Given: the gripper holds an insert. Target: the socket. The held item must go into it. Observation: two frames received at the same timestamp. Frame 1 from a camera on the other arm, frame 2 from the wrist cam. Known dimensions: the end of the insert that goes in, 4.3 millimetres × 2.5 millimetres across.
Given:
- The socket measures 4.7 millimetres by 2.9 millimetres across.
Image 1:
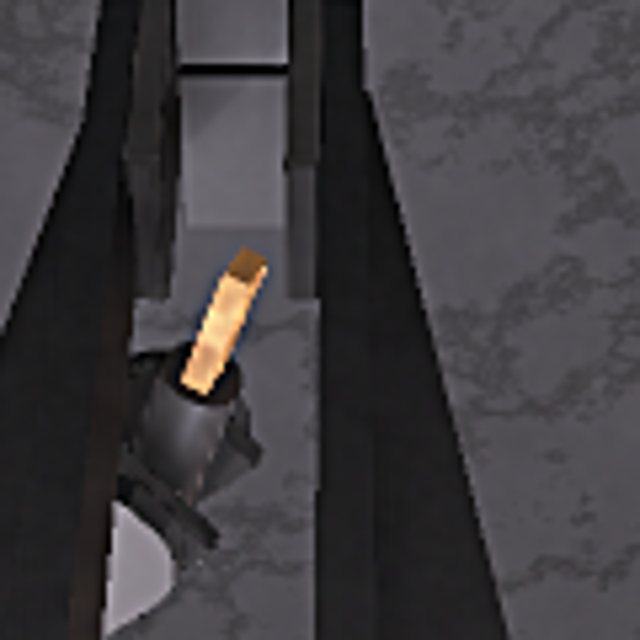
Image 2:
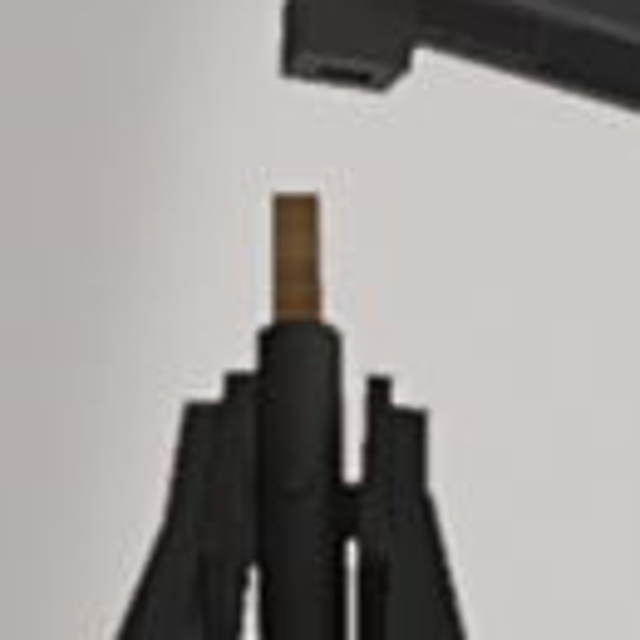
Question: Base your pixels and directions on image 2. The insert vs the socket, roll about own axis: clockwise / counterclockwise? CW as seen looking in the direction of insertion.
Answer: Counterclockwise
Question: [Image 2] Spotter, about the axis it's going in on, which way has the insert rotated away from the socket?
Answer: Counterclockwise
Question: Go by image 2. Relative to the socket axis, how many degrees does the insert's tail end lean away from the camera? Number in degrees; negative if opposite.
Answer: -18
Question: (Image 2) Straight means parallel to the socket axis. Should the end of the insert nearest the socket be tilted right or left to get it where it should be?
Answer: right
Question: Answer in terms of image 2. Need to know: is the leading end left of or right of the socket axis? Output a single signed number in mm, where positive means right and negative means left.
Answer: -3
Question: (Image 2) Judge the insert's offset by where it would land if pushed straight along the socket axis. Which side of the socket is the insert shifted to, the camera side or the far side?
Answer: The camera side, 1 mm.
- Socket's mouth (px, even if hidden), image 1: (241, 186)
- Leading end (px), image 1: (246, 266)
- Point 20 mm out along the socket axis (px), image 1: (247, 369)
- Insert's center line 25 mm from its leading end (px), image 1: (166, 462)
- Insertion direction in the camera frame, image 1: [0.00, -0.80, -0.60]
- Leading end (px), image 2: (295, 199)
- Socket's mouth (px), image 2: (344, 74)
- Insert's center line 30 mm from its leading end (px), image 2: (301, 528)
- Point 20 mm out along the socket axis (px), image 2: (330, 303)
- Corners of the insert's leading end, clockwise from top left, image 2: (269, 192), (320, 190), (321, 206), (271, 208)
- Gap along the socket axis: 12 mm
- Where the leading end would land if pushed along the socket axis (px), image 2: (304, 67)
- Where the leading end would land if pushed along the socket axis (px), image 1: (243, 158)
